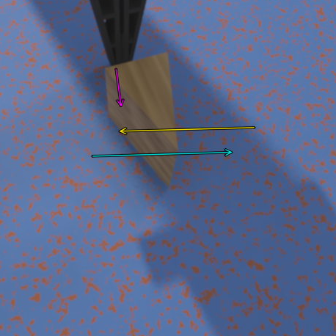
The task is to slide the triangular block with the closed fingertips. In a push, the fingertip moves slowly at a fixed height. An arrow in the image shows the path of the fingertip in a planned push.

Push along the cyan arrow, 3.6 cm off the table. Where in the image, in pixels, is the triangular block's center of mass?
(147, 112)

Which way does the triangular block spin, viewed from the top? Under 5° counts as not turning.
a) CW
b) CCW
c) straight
b
